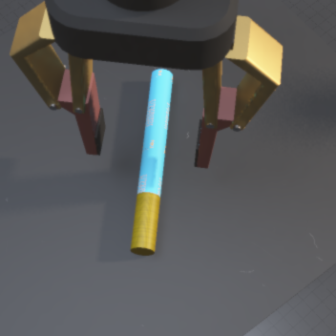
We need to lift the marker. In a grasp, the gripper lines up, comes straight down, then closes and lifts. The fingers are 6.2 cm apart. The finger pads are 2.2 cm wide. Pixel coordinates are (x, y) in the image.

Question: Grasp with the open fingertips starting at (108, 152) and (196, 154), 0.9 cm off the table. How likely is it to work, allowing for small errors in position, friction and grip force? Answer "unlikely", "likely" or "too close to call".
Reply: too close to call
